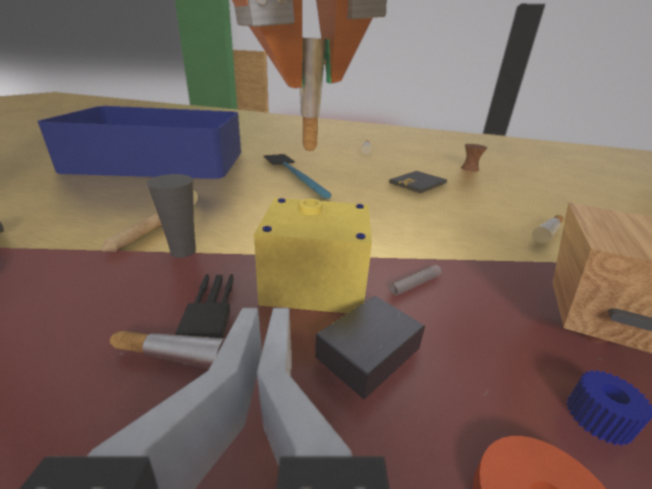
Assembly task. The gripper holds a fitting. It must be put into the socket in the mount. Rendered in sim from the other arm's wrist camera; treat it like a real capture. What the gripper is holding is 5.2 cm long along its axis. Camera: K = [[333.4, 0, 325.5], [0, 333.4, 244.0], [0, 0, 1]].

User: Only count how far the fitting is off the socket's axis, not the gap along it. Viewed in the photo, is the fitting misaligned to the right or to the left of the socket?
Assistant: Left
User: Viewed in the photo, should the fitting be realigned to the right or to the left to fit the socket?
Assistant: Right
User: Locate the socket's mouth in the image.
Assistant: (310, 202)
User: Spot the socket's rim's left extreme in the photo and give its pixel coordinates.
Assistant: (303, 202)
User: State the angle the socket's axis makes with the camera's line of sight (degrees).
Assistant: 68°
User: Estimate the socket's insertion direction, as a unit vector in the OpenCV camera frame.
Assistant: [-0.05, 0.87, 0.49]
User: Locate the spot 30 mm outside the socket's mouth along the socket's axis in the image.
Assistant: (312, 150)
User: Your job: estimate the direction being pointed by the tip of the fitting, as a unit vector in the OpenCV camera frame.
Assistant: [-0.04, 0.86, 0.51]
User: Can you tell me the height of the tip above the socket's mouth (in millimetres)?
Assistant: 29.5 mm
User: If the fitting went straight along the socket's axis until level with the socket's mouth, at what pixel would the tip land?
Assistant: (308, 200)
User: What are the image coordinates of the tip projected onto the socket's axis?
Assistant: (312, 151)
